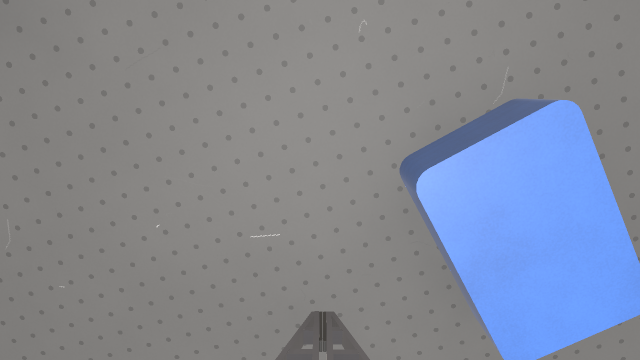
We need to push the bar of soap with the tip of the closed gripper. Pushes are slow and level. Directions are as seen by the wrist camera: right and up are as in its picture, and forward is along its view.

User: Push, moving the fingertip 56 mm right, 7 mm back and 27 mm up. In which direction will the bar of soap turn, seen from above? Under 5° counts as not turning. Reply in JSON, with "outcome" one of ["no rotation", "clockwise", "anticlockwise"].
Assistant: {"outcome": "no rotation"}
